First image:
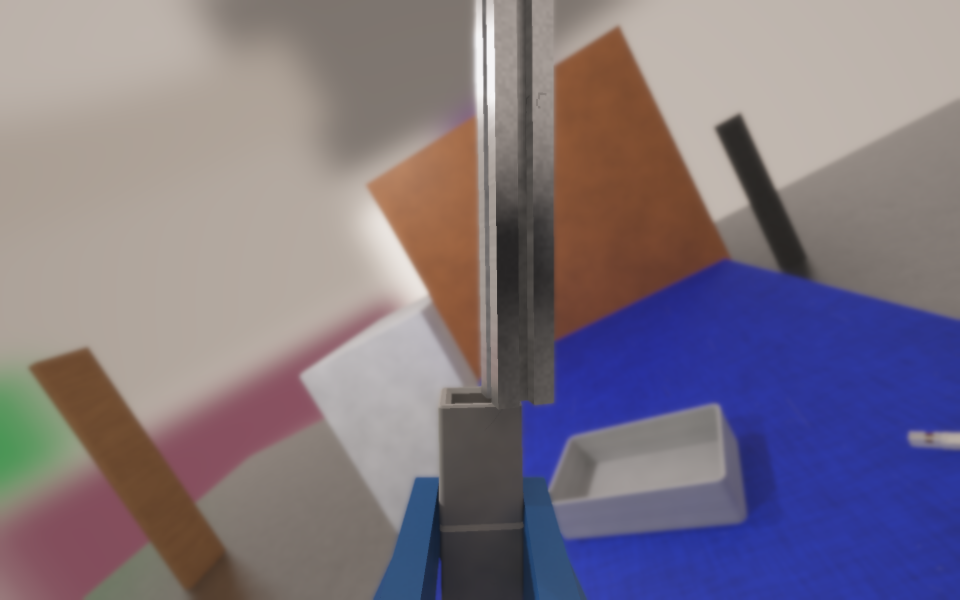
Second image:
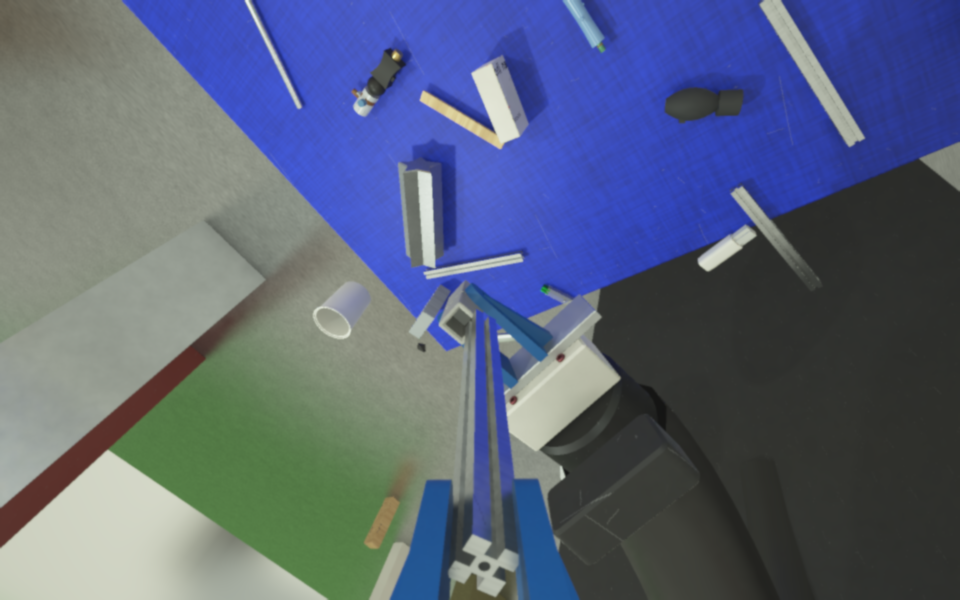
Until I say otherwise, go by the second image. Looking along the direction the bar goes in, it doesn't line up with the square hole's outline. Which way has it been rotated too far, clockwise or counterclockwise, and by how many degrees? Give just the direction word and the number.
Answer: counterclockwise 13
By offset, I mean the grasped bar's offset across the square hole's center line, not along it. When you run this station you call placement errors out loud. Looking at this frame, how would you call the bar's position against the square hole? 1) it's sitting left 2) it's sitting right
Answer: 2
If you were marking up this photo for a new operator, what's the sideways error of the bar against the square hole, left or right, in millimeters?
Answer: Right, 8.9 mm
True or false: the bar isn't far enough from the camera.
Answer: True
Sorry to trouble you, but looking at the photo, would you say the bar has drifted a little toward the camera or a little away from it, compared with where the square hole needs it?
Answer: toward
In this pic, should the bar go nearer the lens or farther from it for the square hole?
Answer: Farther
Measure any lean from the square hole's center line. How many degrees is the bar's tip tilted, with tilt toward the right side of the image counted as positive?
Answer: -2°
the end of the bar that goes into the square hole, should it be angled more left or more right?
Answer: right
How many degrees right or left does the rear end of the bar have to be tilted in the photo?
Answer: 2° left.
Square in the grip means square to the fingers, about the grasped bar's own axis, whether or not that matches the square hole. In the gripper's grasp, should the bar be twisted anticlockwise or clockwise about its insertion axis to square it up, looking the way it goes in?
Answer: Anticlockwise
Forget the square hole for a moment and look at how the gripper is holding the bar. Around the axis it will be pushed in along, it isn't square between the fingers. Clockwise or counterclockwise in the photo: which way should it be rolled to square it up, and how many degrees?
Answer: counterclockwise, 29 degrees
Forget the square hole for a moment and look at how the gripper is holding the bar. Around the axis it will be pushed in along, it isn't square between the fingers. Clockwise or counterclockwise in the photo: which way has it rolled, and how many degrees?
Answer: clockwise, 29 degrees
